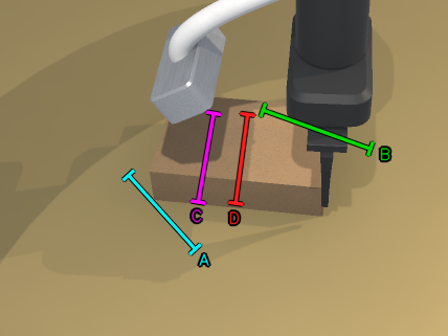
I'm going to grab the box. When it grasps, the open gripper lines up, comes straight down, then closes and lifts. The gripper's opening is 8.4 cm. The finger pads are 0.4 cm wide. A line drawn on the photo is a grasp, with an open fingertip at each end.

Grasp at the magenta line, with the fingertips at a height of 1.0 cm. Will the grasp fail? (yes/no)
no
